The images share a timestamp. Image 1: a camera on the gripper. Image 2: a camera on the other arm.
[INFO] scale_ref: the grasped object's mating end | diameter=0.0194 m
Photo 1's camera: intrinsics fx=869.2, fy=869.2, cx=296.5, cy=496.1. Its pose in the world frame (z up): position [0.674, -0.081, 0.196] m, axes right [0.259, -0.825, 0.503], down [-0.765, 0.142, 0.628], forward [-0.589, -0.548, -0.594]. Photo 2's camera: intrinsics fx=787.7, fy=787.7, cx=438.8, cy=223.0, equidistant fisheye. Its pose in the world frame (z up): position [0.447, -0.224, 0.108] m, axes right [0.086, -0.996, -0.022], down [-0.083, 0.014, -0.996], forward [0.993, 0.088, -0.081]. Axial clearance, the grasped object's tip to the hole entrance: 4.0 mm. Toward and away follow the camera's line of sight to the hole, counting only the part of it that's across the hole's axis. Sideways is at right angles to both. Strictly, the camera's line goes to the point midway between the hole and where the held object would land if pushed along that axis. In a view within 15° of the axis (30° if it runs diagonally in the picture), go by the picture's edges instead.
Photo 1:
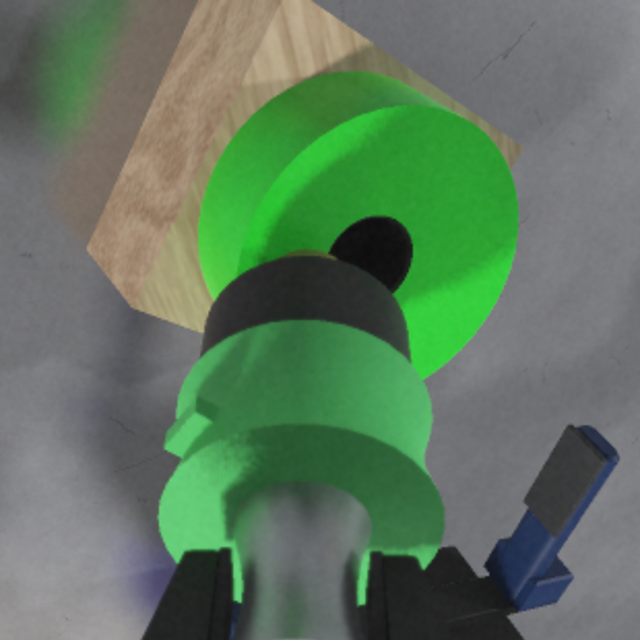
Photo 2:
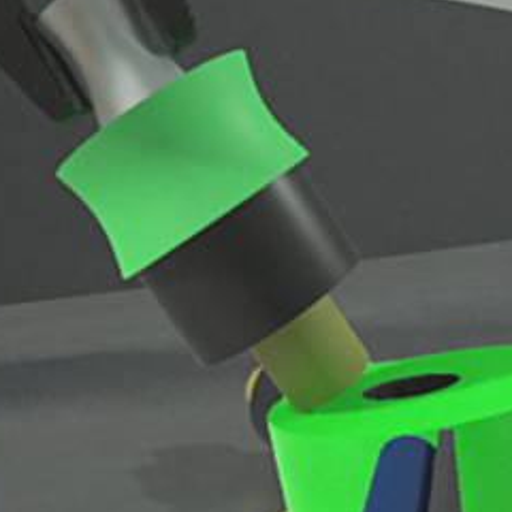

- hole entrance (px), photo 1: (369, 263)
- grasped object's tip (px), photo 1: (307, 288)
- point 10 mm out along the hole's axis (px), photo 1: (390, 283)
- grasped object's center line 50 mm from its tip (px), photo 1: (303, 457)
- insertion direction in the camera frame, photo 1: [-0.38, -0.60, 0.70]
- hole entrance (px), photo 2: (410, 386)
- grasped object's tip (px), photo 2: (332, 383)
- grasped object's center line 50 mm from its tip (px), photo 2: (193, 181)
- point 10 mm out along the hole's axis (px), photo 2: (402, 340)
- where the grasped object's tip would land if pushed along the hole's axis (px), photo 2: (335, 401)
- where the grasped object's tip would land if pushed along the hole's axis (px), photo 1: (300, 280)
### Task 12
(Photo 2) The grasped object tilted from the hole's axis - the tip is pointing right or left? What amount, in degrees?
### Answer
right, 23°
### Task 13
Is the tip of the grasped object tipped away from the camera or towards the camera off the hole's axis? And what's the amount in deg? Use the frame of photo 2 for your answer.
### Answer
away, 8°
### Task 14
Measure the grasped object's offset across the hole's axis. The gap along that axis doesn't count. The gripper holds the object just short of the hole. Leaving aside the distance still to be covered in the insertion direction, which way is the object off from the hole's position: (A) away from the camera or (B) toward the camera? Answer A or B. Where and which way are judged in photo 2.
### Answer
B
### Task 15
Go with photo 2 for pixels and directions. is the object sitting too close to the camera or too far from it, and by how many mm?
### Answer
too close to the camera, 1 mm
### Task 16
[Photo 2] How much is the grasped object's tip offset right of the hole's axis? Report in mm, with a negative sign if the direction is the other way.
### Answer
-16
